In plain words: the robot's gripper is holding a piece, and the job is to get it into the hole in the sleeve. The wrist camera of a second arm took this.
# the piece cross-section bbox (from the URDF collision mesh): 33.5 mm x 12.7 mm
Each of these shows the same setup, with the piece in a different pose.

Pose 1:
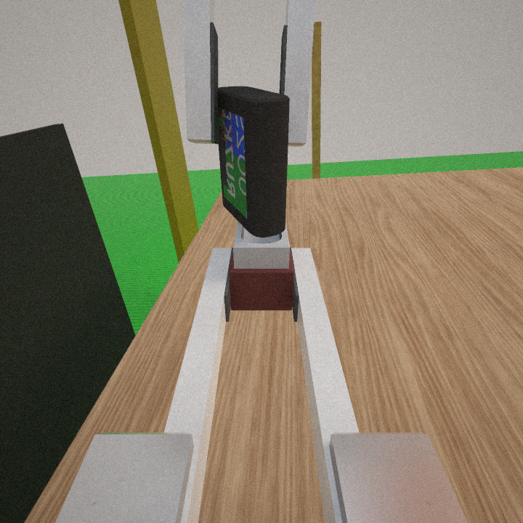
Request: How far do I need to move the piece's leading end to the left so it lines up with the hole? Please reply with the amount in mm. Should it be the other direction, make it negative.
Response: -3.4
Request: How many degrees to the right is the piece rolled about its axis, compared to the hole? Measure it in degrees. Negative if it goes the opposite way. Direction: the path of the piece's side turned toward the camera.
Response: 26
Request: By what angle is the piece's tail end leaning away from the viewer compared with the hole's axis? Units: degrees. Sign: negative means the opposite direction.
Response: -4
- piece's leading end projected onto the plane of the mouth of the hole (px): (252, 222)
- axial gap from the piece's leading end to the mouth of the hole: 2.4 mm

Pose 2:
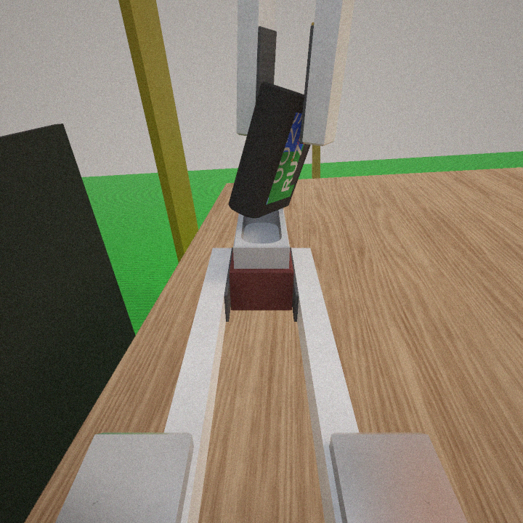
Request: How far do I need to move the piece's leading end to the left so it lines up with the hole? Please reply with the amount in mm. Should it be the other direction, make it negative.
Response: -0.3
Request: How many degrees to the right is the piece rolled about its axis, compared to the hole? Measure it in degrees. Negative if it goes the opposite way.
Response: -29
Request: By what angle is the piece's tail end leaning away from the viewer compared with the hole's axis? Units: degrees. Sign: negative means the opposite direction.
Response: 0
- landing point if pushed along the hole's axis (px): (260, 214)
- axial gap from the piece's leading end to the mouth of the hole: 3.4 mm

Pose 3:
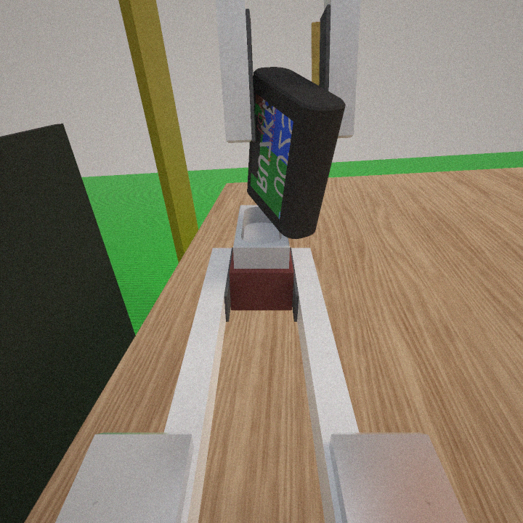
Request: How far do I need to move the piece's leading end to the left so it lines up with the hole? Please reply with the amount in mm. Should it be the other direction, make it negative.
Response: 6.2
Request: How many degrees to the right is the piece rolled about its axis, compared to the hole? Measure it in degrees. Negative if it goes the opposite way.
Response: 28
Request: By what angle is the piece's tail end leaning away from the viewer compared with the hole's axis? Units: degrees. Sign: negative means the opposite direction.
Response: -15
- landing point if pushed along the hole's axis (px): (278, 225)
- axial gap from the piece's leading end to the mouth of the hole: 5.8 mm
